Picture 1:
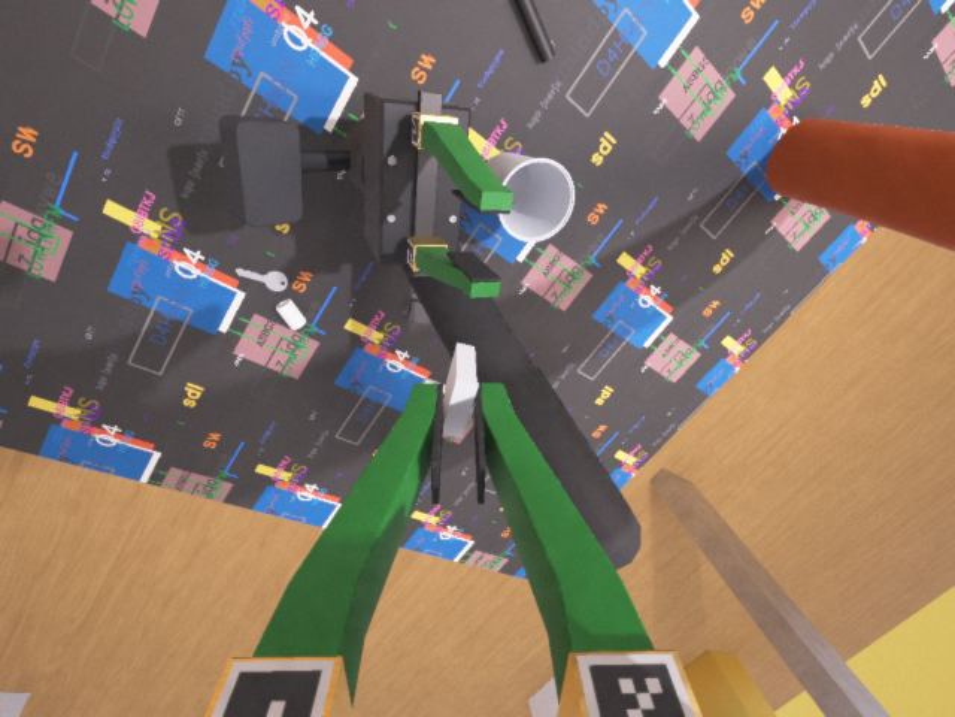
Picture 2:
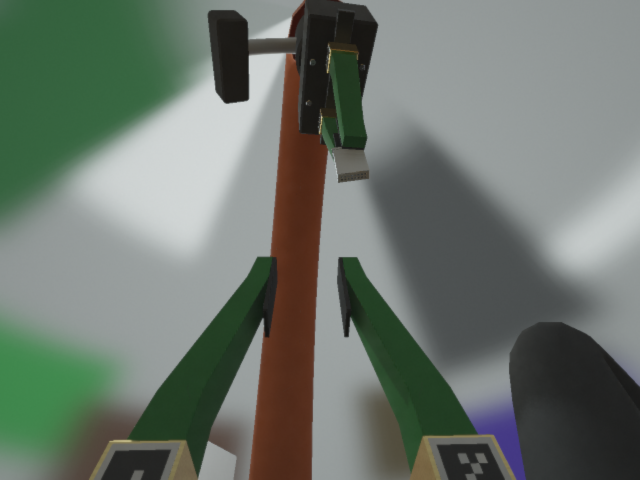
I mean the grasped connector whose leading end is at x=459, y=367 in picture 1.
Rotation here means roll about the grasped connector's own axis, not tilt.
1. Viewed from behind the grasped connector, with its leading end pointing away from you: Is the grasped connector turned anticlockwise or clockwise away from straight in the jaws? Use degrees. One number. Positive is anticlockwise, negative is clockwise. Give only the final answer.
-13

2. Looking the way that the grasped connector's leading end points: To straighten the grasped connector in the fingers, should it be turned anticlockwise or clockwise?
Anticlockwise

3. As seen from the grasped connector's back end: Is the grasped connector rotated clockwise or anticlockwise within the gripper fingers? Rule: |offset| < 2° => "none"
Clockwise

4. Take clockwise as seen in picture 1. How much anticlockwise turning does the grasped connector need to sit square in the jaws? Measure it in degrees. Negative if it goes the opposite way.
13

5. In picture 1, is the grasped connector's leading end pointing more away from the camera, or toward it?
Away
